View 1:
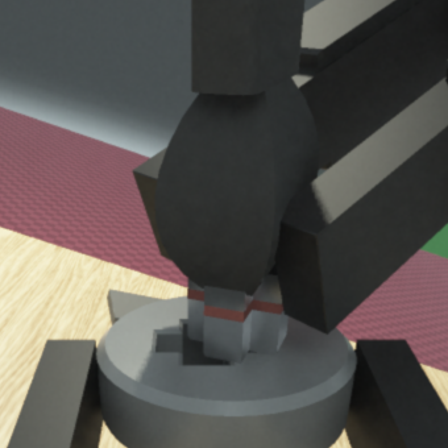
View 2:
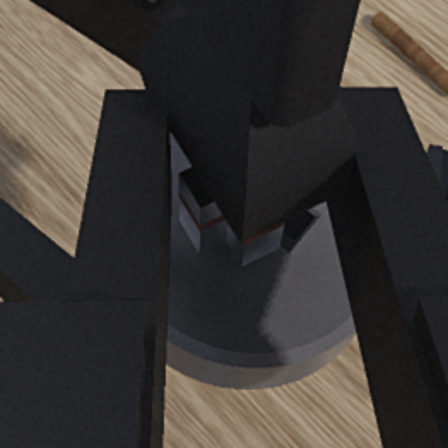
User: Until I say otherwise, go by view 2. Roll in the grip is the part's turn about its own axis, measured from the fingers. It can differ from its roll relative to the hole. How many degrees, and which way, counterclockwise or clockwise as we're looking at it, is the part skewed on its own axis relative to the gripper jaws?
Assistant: 27 degrees counterclockwise

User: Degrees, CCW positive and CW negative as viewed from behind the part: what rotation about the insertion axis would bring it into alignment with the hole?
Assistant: 22°

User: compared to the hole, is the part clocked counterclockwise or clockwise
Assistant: clockwise

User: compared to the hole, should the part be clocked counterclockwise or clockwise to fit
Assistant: counterclockwise

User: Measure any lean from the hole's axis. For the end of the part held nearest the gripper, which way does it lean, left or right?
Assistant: left

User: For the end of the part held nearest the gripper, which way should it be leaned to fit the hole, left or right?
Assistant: right

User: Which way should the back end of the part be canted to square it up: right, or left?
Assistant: It should be canted right.

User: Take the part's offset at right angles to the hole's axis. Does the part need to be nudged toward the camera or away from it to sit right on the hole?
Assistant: Away from it

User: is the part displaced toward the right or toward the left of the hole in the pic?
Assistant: toward the left

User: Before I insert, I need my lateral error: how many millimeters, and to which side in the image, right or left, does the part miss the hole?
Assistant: 4.0 mm, left

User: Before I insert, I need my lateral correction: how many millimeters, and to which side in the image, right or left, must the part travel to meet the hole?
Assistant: 4.0 mm, right

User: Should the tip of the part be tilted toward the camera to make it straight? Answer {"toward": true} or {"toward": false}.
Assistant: {"toward": false}

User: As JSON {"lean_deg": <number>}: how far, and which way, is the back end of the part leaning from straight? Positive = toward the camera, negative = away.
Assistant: {"lean_deg": -2}

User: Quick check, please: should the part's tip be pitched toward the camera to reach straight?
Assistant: No
